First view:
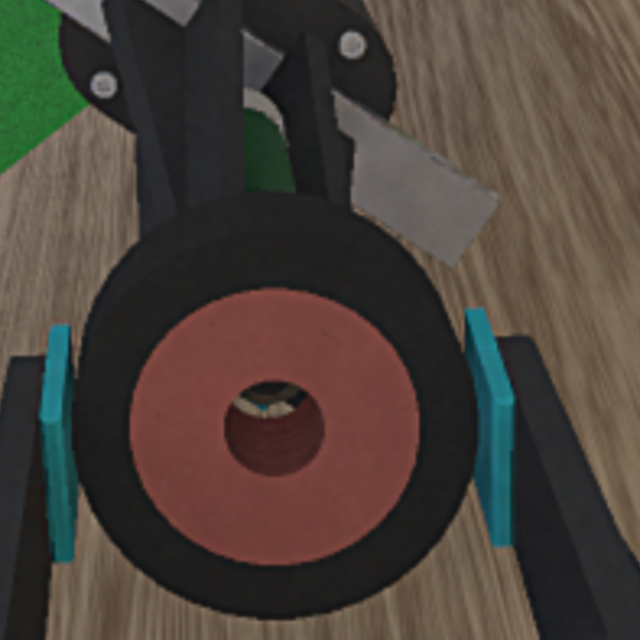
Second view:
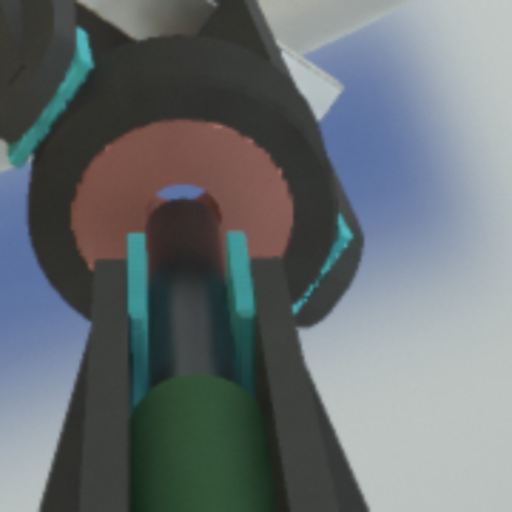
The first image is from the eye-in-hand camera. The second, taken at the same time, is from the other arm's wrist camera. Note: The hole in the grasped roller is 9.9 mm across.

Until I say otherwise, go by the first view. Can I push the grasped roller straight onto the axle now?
Yes. It's lined up and straight, so push it straight on.
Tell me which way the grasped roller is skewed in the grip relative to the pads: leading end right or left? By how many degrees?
left, 0.2 degrees
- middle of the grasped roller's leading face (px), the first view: (267, 372)
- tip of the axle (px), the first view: (267, 371)
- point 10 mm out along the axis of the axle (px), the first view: (272, 417)
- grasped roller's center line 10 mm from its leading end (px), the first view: (272, 418)
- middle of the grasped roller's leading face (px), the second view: (182, 219)
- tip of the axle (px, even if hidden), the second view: (181, 222)
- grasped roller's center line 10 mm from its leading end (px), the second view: (179, 177)
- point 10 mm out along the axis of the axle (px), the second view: (178, 180)
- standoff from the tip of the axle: 0.5 mm
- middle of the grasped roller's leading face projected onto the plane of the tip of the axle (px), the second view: (182, 221)
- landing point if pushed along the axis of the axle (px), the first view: (266, 370)
